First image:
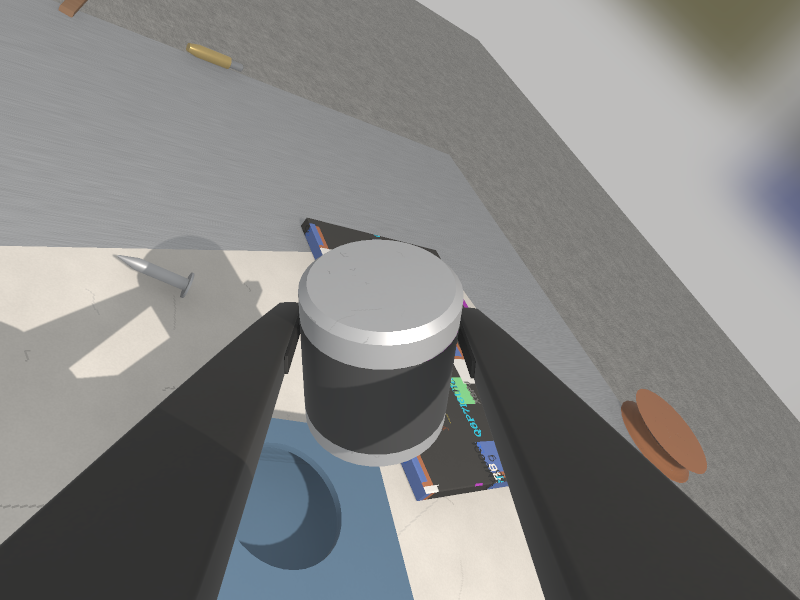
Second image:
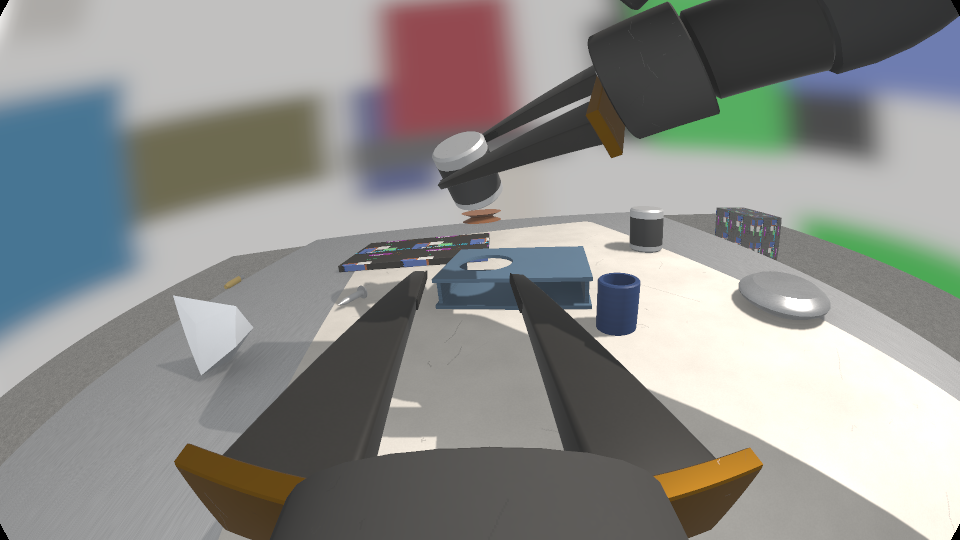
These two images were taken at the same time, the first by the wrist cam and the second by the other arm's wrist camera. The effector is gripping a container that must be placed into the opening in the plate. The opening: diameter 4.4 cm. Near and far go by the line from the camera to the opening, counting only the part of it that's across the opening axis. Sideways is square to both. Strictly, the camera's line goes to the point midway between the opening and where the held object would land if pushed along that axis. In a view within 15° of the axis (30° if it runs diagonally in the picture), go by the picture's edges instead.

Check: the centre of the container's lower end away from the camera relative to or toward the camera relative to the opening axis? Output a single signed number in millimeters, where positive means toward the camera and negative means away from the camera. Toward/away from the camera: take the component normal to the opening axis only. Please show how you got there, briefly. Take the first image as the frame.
The first image: leading end at [375, 412], opening at [284, 502]
The second image: leading end at [479, 195], opening at [485, 262]
Let g be the gap along the axis, d the offset away from the first image's camera, and s the offset downward in the first image
s ≈ -0.9 mm
In the first image it looks 33.7 mm out along the axis: 0.64 g + 0.77 d = 33.7
In the second image it looks 51.6 mm out along the axis: 0.96 g + 0.25 d + 0.13 s = 51.6
Solving: g = 54.2 mm, d = -1.3 mm
Final answer: 1.3
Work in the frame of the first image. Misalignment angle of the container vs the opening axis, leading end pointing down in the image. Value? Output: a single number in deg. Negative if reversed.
27
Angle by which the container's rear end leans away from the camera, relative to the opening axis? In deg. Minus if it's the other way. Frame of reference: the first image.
-20
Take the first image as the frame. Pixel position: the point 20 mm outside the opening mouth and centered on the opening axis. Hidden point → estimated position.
[316, 472]
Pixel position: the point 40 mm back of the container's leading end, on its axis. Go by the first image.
[380, 303]
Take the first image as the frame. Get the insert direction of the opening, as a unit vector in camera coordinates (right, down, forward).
[-0.59, 0.63, 0.50]
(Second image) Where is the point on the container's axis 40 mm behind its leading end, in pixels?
[460, 152]
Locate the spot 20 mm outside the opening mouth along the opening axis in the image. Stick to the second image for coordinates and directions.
[483, 238]
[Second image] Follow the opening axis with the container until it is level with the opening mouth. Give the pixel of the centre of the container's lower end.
[485, 262]
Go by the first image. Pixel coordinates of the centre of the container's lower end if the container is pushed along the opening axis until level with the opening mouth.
[280, 502]
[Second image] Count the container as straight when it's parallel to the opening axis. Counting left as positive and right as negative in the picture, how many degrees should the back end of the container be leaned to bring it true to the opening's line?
-15°
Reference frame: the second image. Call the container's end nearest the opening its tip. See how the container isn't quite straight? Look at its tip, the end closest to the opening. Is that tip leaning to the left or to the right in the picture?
Right
